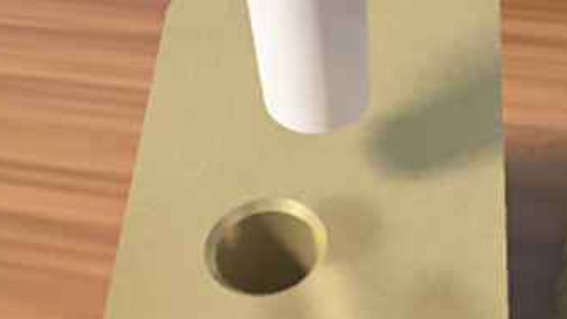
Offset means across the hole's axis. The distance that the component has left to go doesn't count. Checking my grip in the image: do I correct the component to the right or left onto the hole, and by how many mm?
Left, 6.9 mm
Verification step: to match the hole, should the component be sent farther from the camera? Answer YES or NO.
NO
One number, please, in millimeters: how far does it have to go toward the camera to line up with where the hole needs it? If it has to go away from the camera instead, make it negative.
+7.0 mm
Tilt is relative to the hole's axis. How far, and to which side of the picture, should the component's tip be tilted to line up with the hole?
3° to the right
